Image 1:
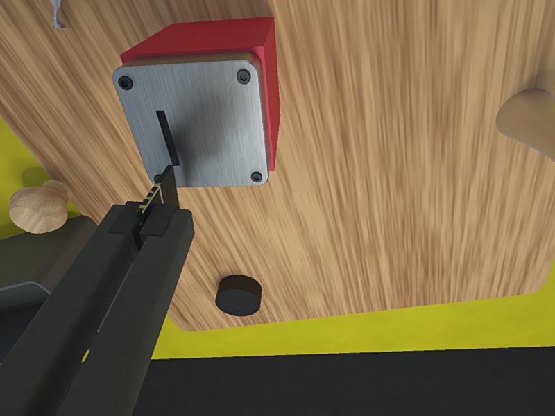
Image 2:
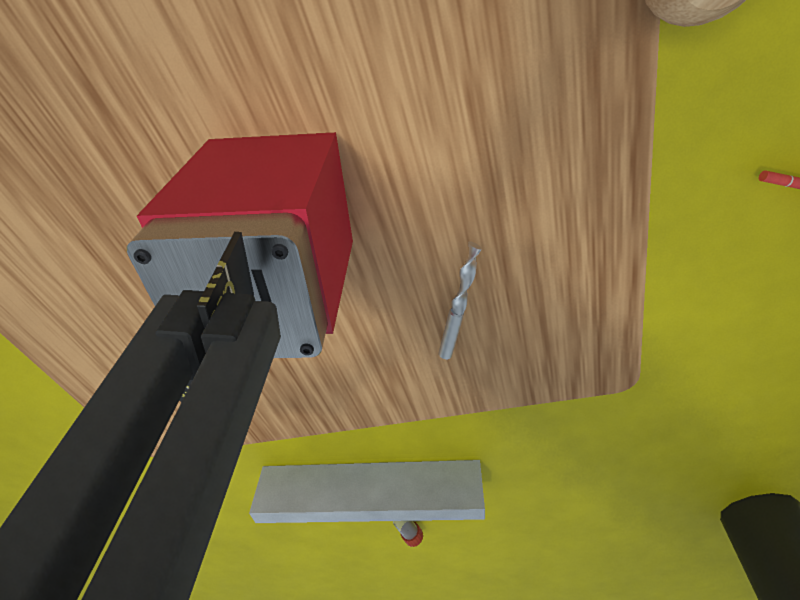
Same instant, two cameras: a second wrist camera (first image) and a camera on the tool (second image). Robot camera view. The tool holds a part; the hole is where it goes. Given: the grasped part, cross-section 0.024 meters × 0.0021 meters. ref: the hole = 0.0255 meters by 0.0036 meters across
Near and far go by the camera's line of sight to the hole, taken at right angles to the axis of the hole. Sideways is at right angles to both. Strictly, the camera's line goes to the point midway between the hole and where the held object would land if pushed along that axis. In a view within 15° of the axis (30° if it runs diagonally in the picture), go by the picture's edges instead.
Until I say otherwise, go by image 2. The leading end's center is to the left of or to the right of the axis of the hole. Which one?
Left

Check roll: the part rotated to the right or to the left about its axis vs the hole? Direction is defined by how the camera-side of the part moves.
Right

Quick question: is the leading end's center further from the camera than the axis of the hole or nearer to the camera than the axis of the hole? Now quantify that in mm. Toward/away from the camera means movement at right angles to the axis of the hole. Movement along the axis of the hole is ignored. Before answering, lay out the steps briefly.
Image 2: leading end at (245, 264), hole at (265, 299)
Image 1: leading end at (174, 188), hole at (168, 139)
Let g be the gap along the axis, d the offset away from image 2's camera, and s the offset to the right in image 2
s ≈ -10.3 mm
In image 2 it looks -7.7 mm out along the axis: 0.69 g + 0.73 d + 0.03 s = -7.7
In image 1 it looks 16.5 mm out along the axis: 0.56 g - 0.82 d + 0.15 s = 16.5
Solving: g = 7.3 mm, d = -17.0 mm
Final answer: Nearer, 17.0 mm
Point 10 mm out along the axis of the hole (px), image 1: (160, 151)
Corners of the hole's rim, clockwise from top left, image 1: (155, 110), (164, 110), (180, 165), (172, 165)
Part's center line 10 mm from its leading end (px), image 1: (166, 201)
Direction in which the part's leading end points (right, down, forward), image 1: [0.07, -0.60, 0.80]
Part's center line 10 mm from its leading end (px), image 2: (235, 285)
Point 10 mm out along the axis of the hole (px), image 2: (257, 318)
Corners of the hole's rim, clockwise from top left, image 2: (250, 269), (261, 269), (279, 326), (269, 326)
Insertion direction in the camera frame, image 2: [0.04, -0.64, 0.77]
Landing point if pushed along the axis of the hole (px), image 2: (251, 250)
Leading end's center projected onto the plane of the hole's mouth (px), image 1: (179, 179)

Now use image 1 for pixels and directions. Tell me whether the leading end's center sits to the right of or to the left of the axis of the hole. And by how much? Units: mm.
Right, 12.1 mm

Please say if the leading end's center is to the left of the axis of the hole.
No

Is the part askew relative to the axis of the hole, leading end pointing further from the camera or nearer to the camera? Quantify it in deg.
Further, 1°
